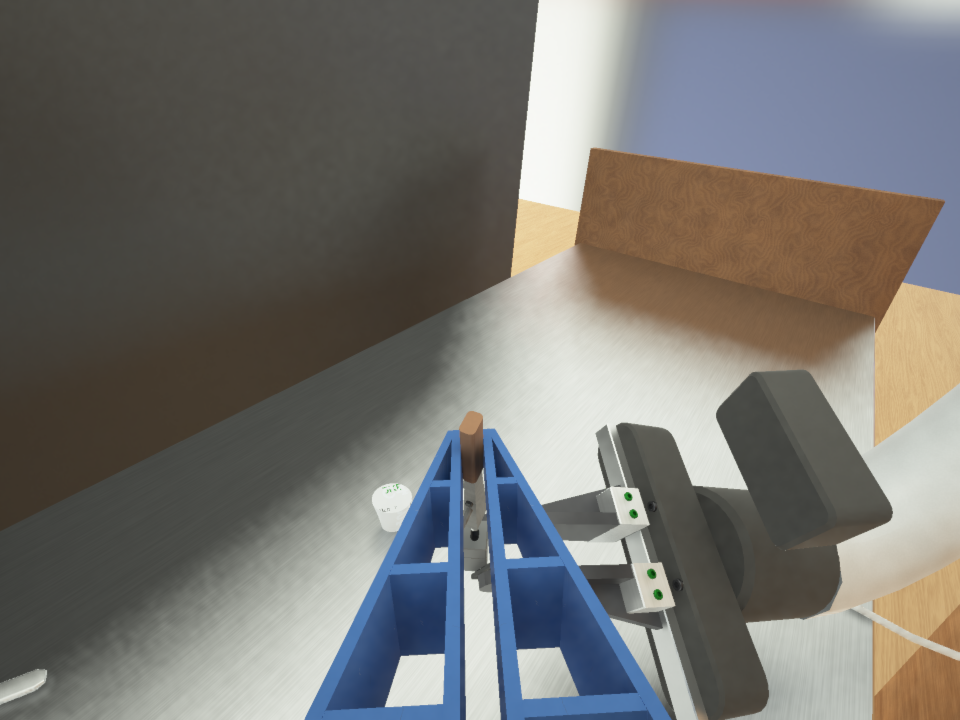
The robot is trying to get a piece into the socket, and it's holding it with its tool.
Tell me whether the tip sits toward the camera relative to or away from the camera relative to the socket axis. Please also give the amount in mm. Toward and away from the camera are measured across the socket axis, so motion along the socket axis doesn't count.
away, 1.5 mm
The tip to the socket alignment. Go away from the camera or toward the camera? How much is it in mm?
toward, 1.5 mm
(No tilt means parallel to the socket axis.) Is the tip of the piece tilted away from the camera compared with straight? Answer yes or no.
no
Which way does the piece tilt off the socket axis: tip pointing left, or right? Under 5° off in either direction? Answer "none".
none
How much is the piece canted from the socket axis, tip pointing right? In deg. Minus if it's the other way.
-0.6
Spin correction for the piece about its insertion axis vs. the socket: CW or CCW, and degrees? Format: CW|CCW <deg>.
CCW 18.8
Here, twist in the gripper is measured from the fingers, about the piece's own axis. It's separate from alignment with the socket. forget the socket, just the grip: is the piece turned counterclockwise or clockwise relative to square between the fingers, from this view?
clockwise
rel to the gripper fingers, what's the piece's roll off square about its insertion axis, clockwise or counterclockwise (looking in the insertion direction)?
clockwise
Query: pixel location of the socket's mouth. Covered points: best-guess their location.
(474, 534)
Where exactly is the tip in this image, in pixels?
(475, 526)
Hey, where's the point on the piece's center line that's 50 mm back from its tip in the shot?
(472, 447)
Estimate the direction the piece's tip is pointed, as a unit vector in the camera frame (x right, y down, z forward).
[0.01, 0.70, 0.72]
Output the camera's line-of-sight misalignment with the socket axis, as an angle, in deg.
21.5°
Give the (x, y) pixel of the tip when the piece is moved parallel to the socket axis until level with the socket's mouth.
(475, 530)
